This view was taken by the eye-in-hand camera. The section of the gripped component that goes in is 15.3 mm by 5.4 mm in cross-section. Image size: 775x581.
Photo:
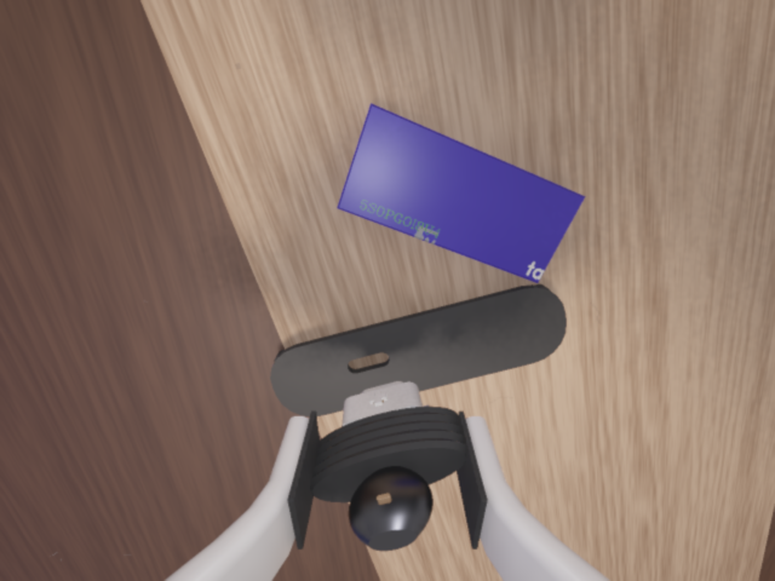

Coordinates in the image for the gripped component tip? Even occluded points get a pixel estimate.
[383, 392]
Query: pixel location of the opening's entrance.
[368, 363]
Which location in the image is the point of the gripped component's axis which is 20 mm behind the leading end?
[386, 441]
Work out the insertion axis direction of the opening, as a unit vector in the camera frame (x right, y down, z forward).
[-0.05, -0.34, 0.94]
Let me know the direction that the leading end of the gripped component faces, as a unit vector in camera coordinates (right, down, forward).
[-0.05, -0.34, 0.94]
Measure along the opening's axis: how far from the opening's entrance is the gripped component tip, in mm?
18.1 mm
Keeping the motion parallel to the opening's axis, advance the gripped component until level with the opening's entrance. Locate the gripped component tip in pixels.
[381, 360]
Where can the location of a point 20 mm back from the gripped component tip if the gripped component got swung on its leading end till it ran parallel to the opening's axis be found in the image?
[386, 441]
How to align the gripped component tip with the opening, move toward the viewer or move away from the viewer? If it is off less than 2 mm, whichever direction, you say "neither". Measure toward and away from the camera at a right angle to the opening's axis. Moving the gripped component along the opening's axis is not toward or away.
neither
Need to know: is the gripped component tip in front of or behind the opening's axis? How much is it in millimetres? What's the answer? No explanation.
In front, 0.9 mm
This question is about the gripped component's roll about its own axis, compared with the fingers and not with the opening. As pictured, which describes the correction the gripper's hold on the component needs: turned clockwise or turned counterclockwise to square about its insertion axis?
It needs to be turned clockwise.
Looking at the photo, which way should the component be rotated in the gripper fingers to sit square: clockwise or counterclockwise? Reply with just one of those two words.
clockwise
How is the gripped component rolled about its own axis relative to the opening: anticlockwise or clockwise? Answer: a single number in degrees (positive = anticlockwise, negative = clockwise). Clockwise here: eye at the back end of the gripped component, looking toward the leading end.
+0.5
